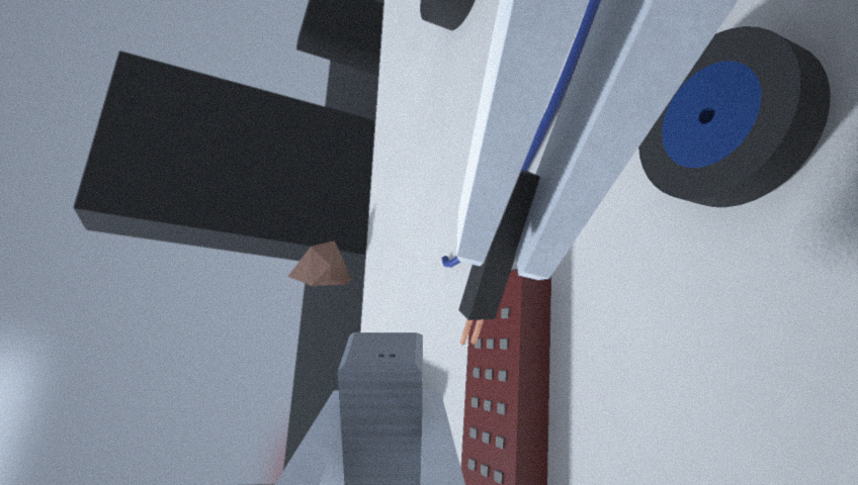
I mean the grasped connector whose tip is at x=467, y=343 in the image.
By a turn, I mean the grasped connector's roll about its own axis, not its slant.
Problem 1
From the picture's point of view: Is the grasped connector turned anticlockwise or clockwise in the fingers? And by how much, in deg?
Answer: Anticlockwise, 29°
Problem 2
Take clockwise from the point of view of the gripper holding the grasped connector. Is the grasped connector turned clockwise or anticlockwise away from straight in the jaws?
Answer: Anticlockwise
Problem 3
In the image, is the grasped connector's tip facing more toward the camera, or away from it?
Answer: Away
